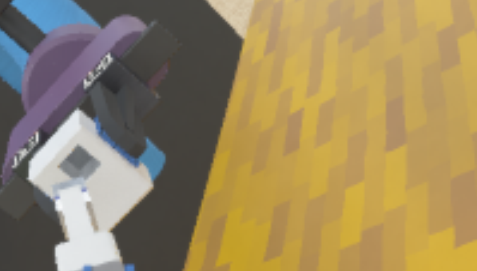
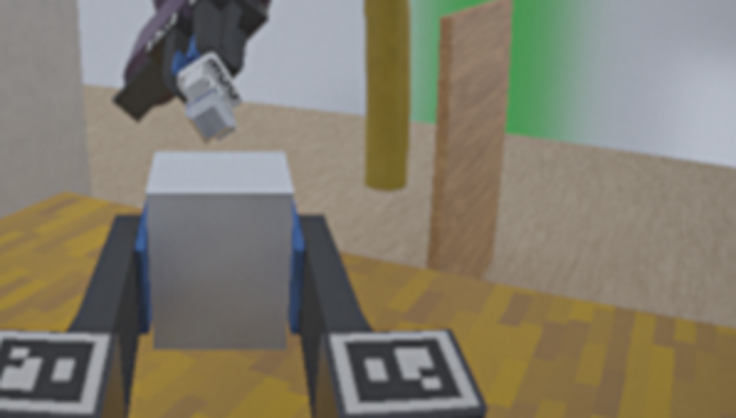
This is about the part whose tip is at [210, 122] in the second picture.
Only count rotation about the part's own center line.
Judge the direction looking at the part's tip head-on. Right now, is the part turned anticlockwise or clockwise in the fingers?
clockwise

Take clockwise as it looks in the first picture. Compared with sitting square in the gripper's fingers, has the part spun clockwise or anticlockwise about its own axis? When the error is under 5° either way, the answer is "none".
anticlockwise

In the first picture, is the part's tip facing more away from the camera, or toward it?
away

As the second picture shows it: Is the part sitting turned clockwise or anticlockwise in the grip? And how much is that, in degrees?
clockwise, 13°
